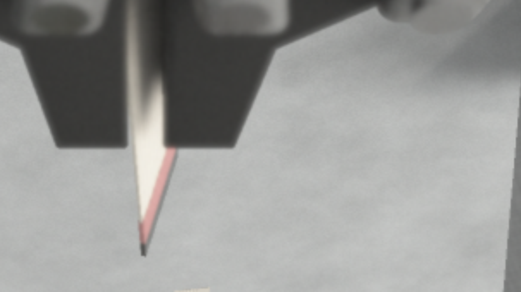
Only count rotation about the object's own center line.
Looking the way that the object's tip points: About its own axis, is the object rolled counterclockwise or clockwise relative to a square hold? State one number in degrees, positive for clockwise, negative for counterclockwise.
17

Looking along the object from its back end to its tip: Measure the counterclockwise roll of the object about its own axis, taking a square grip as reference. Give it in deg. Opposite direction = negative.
-17
